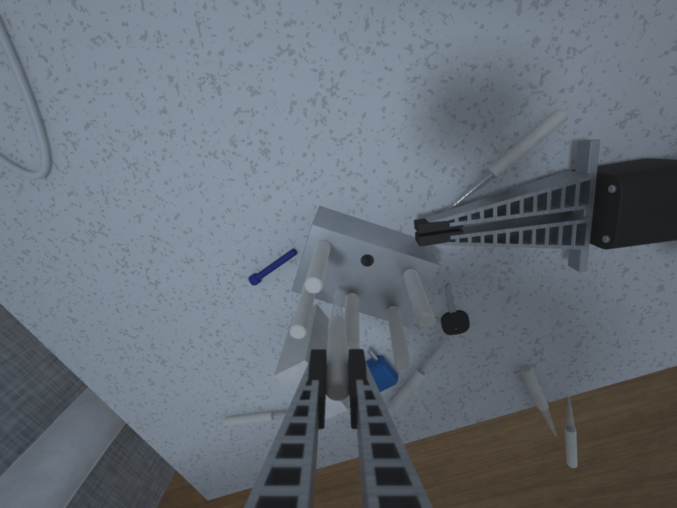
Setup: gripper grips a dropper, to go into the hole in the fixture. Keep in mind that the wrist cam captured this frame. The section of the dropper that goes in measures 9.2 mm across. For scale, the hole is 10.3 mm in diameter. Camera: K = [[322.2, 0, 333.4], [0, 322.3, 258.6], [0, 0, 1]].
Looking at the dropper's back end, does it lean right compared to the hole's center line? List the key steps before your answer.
Tip at (336, 289)
50 mm back along its center line: (337, 322)
If it were straight, that would be at (332, 329)
The difference has a component of 4.6 px right
At about 1.62 px/mm, that's 4.6 / 1.62 = 2.8 mm
Its back end leans asin(2.8 / 50) = 3° that way, so its tip points left
Answer: yes
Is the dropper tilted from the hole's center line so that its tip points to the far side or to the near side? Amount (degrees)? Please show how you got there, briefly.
Tip at (336, 289)
50 mm back along its center line: (337, 322)
If it were straight, that would be at (332, 329)
The difference has a component of 7.2 px to the near side
At about 1.34 px/mm, that's 7.2 / 1.34 = 5.4 mm
Its back end leans asin(5.4 / 50) = 6° that way, so its tip points to the far side
Answer: 6 degrees to the far side
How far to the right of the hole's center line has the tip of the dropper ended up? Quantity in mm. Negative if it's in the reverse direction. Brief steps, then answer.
Tip at (336, 289), hole at (367, 260)
Gap along the axis ≈ 7.5 mm
Pushed straight in, it lands at (337, 285)
Its miss has a component of 29.1 px left
Scale that way ≈ 1.3 px/mm
Offset = 29.1 / 1.3 = 22.4 mm
Answer: -22.4
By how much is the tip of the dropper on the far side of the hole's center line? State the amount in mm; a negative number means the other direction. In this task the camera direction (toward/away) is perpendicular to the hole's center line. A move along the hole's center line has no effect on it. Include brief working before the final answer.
Tip at (336, 289), hole at (367, 260)
Gap along the axis ≈ 7.5 mm
Pushed straight in, it lands at (337, 285)
Its miss has a component of 25.6 px to the far side
Scale that way ≈ 1.17 px/mm
Offset = 25.6 / 1.17 = 21.9 mm
Answer: 21.9
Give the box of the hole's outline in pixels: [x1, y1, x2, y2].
[360, 254, 374, 266]
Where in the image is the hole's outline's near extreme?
(367, 254)
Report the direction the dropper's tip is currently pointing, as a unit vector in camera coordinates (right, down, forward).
[0.01, -0.31, 0.95]
